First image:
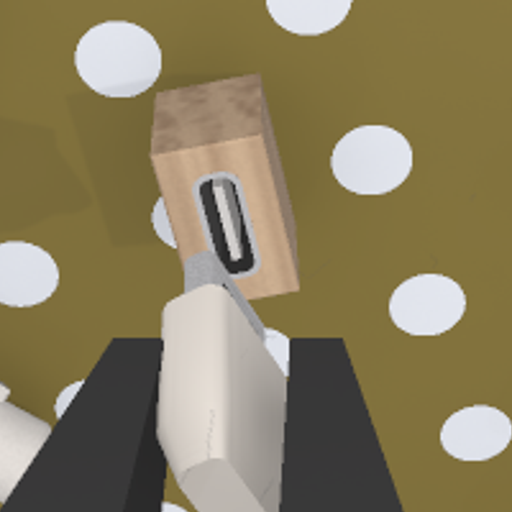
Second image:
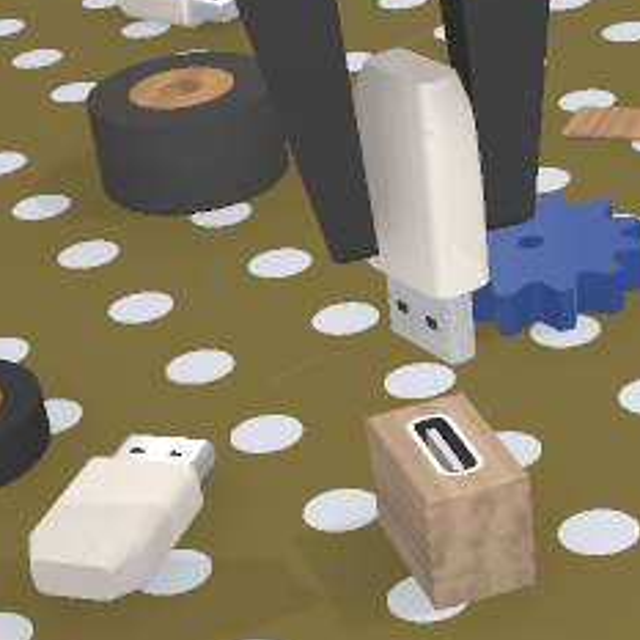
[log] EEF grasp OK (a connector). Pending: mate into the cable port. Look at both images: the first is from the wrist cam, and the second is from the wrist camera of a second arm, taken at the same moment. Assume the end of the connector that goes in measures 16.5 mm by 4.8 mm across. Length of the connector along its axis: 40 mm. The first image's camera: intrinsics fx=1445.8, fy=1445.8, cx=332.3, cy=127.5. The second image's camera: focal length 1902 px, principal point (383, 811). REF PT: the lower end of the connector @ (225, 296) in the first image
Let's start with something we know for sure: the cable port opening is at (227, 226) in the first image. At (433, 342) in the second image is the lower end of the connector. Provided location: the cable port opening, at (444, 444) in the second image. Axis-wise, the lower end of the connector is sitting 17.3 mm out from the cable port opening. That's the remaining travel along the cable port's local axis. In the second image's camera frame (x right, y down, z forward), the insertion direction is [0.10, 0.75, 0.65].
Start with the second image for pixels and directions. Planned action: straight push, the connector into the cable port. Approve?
No. Twist the connector 16° clockwise, as seen from its tail end. Then push it straight in.

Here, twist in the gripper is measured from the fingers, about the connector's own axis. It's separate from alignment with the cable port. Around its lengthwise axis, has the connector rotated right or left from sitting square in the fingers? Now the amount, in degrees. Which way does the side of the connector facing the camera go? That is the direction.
right, 27°

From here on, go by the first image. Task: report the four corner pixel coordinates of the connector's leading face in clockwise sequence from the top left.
(180, 260), (211, 246), (268, 331), (238, 344)

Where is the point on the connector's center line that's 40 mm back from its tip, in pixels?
(227, 502)

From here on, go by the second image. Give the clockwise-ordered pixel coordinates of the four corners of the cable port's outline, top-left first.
(409, 423), (442, 415), (481, 465), (447, 474)

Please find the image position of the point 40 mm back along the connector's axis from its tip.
(409, 69)

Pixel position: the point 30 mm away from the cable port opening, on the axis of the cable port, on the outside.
(427, 261)

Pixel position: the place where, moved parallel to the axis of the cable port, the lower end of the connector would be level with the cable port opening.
(443, 445)

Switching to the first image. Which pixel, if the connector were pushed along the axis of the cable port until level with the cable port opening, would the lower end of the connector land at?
(225, 227)
